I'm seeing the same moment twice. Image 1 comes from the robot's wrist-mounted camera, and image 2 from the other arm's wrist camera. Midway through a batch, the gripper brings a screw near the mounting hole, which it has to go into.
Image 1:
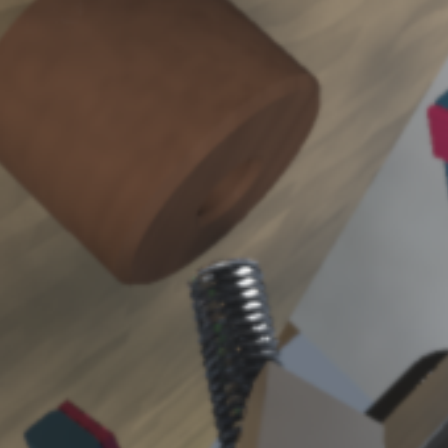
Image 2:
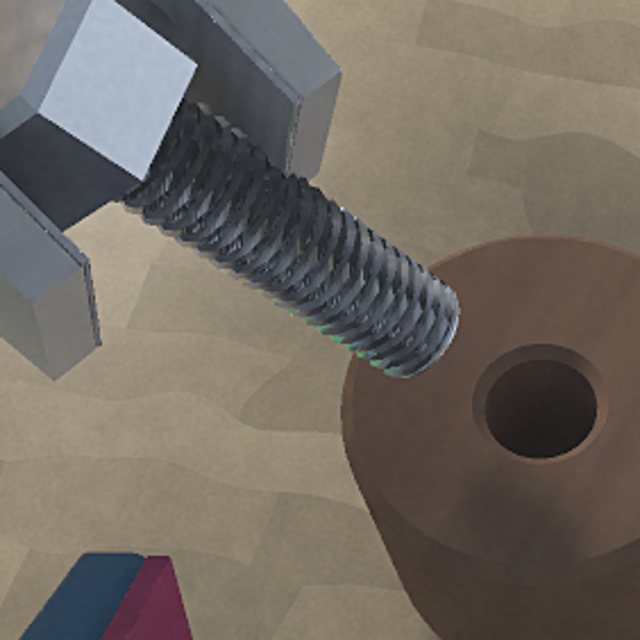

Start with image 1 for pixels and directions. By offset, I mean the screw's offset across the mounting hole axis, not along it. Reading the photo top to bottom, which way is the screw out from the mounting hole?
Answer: Toward the bottom
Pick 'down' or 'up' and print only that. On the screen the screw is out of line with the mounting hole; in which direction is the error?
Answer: down
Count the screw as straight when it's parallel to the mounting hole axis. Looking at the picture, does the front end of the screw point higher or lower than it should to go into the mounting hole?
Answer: higher
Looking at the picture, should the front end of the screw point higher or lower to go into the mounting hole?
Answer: lower
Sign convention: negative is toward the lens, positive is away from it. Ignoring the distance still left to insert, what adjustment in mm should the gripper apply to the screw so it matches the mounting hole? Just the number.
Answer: 7.4
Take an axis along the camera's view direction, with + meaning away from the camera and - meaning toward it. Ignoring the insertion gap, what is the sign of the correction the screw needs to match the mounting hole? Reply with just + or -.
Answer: +
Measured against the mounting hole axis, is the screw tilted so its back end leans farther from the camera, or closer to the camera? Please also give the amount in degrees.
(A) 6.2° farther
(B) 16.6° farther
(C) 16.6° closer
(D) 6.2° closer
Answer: C
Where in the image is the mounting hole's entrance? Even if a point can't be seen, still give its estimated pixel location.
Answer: [229, 191]
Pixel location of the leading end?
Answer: [224, 274]
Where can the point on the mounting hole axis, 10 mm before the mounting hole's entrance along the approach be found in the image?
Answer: [271, 231]
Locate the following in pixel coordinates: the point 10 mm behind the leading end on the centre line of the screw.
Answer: [236, 332]
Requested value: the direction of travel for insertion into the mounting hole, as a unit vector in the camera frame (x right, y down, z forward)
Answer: [-0.73, -0.66, 0.18]
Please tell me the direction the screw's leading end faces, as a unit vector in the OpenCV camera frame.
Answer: [-0.26, -0.85, 0.47]
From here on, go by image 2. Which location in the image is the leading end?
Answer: [420, 332]
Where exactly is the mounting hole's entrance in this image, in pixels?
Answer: [540, 402]
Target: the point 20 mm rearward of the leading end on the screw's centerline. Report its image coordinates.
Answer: [279, 235]
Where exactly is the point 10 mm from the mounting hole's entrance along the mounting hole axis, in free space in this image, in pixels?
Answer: [534, 357]
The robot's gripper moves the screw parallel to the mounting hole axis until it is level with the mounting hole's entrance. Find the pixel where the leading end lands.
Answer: [435, 383]
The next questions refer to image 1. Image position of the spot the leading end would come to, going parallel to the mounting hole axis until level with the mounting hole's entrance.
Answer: [176, 227]
